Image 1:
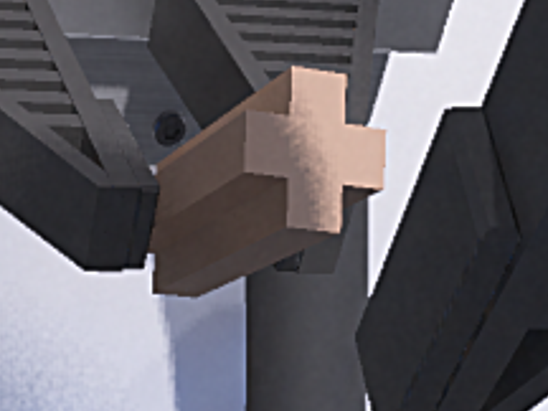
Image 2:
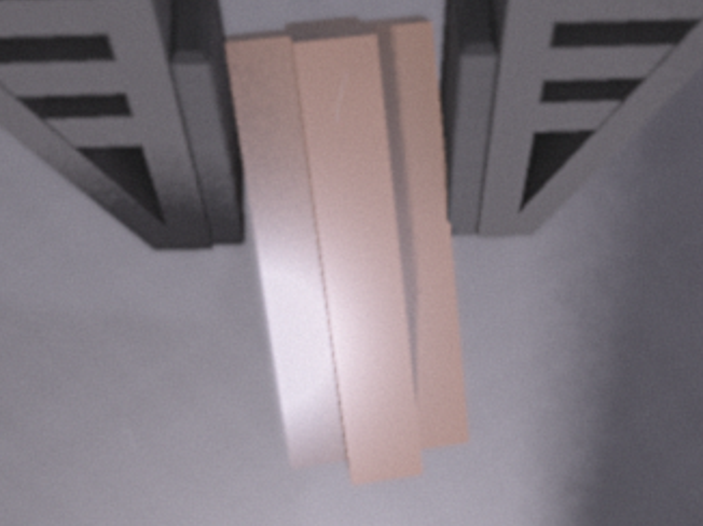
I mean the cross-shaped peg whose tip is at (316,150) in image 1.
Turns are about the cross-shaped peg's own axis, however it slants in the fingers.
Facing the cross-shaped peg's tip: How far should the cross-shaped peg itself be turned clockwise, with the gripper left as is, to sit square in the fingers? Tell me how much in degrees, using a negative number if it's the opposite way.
-4.1
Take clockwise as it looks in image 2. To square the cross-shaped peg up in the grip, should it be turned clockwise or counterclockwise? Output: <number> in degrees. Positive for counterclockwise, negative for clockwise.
-4.1
